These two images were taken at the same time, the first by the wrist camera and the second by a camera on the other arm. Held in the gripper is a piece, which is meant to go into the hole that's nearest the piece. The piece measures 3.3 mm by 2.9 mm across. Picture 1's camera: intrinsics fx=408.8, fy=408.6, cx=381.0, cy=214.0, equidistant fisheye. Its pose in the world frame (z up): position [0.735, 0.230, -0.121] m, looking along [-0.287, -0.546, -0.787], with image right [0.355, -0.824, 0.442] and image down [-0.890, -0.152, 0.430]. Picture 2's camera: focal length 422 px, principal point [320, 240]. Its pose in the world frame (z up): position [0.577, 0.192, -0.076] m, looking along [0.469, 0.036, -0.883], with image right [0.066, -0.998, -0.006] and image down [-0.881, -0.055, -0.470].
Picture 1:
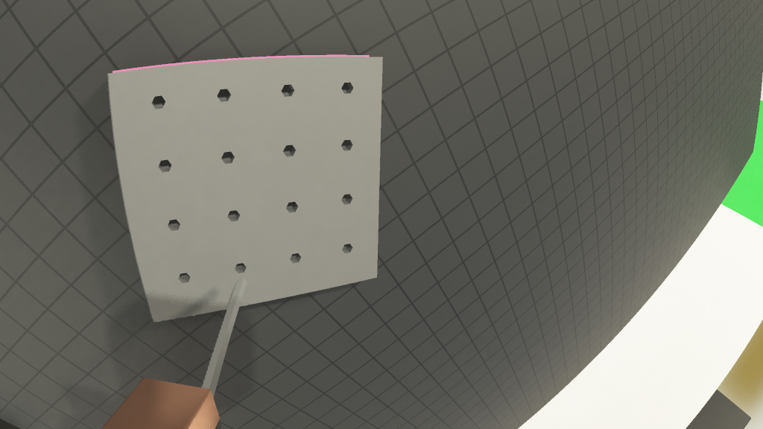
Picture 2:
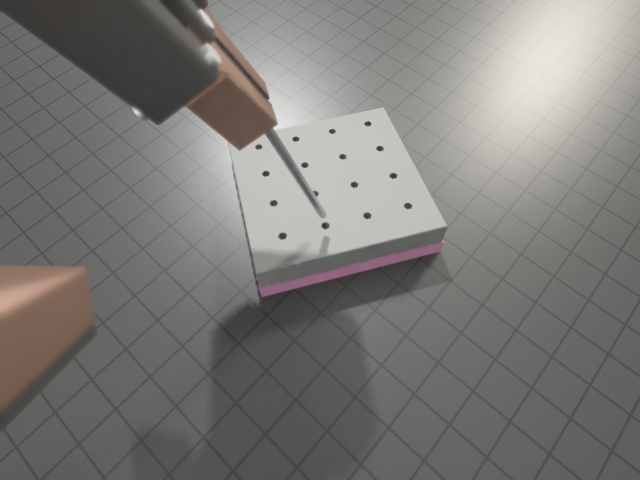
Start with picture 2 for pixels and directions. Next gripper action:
Tilt the piece's tail end 19 degrees to the right, pivoting on its tip. Shift the piece 0.8 mm to the right and 0.6 mm away from the viewer. Then guide it straight in.
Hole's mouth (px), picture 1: [240, 268]
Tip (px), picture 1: [241, 282]
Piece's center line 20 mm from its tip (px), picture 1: [230, 317]
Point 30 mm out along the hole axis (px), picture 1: [258, 320]
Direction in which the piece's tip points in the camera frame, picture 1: [-0.14, -0.33, 0.93]
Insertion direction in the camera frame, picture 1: [-0.45, -0.35, 0.83]
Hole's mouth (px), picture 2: [325, 225]
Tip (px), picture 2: [323, 215]
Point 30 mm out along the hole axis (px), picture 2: [323, 179]
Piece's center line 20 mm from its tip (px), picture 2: [305, 187]
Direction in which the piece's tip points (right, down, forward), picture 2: [0.35, 0.49, 0.80]
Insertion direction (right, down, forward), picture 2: [0.03, 0.55, 0.84]
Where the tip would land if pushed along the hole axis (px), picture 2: [323, 226]
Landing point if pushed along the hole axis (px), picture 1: [238, 269]
